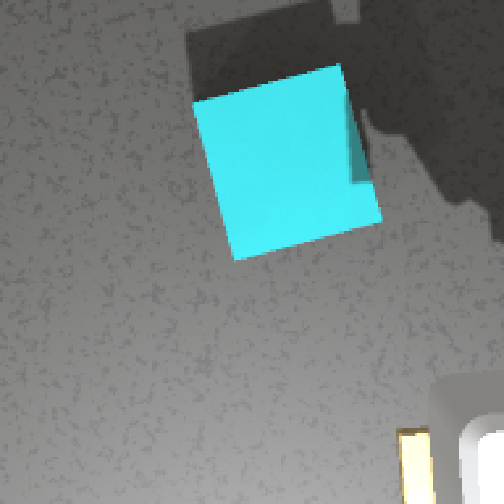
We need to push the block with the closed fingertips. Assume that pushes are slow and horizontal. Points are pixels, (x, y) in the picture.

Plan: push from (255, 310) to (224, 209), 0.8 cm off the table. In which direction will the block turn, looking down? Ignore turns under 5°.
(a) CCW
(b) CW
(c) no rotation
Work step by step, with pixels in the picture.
In the picture, it goes mostly up.
The center of mass is at (284, 160).
The push's line passes left of the center of mass.
Pushing up, left of the center of mass, turns it clockwise.
Answer: b
